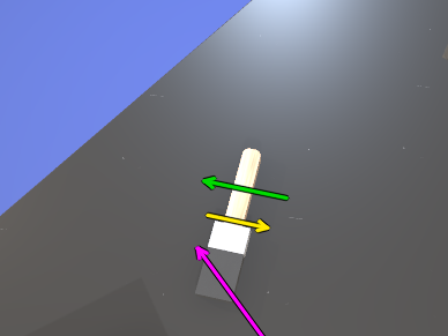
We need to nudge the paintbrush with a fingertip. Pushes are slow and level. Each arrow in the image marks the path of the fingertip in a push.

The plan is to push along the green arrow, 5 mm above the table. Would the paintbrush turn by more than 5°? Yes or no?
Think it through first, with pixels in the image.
The push goes from [286, 198] to [204, 181].
In the image, it goes mostly left.
The center of mass is at [232, 230].
The push's line passes above the center of mass.
Pushing left, above the center of mass, turns it counterclockwise.
Answer: Yes
